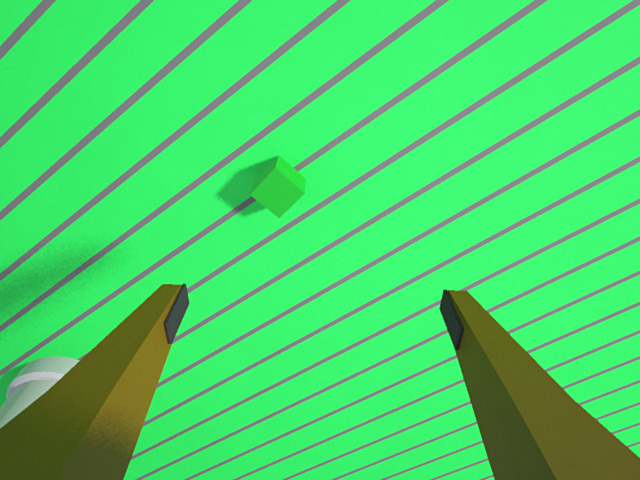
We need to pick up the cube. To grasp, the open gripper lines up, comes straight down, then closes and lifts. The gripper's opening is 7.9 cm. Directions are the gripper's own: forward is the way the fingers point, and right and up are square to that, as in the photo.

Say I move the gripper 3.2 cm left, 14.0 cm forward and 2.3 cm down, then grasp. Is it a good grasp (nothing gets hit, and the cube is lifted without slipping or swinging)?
Yes.

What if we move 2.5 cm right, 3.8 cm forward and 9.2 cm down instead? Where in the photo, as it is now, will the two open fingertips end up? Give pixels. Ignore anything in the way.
(283, 395) and (439, 398)

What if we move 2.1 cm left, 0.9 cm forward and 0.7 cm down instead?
(137, 291) and (370, 296)

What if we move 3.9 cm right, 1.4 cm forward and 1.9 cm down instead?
(312, 312) and (527, 317)

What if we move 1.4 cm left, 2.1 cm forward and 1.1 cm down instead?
(169, 281) and (384, 285)

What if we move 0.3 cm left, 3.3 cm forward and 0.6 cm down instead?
(206, 252) and (409, 257)

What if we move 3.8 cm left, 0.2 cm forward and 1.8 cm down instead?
(84, 330) and (318, 334)

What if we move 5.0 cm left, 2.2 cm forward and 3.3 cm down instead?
(87, 323) and (287, 327)
